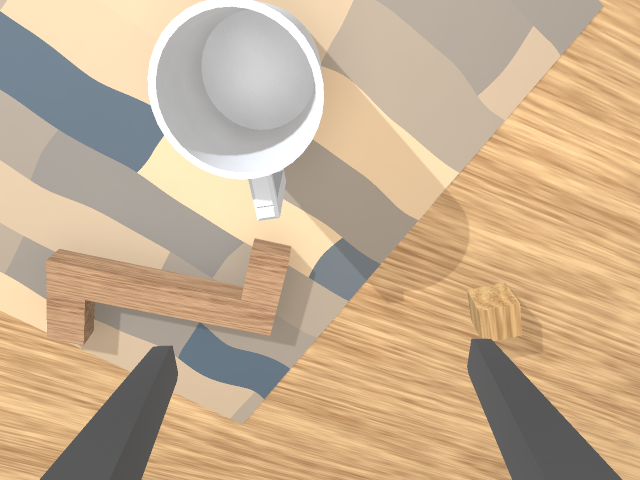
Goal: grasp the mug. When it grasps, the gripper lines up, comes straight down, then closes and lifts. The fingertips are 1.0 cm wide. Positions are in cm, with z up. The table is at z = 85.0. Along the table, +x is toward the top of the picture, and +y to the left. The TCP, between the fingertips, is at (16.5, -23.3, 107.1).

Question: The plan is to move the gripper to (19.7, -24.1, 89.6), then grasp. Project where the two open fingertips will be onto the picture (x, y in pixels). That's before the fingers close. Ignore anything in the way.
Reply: (270, 92) and (393, 89)

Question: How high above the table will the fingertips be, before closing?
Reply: 4.6 cm

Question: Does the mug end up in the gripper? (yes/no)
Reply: yes
